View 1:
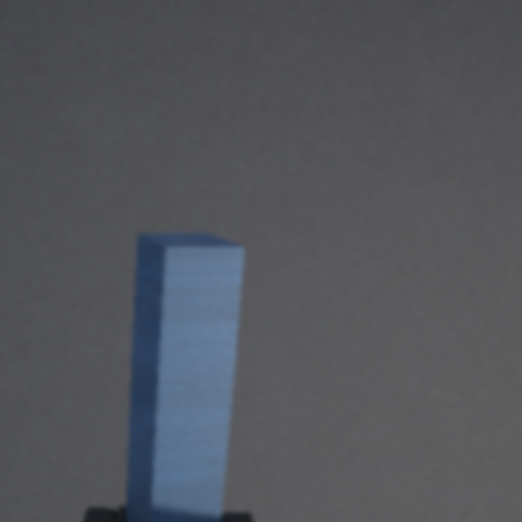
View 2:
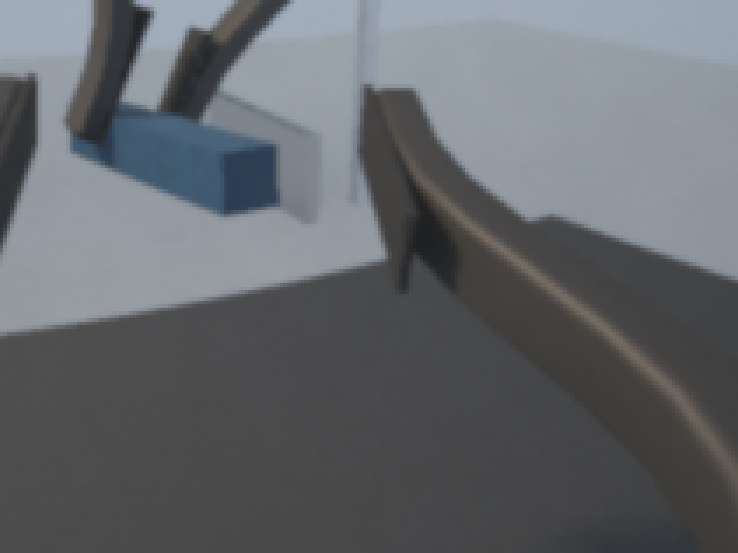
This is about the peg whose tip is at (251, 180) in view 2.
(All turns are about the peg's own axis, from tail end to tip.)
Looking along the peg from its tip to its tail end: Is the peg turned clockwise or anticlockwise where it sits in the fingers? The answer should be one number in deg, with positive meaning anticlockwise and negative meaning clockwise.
22

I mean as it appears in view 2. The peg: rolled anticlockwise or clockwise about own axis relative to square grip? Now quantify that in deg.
22° anticlockwise
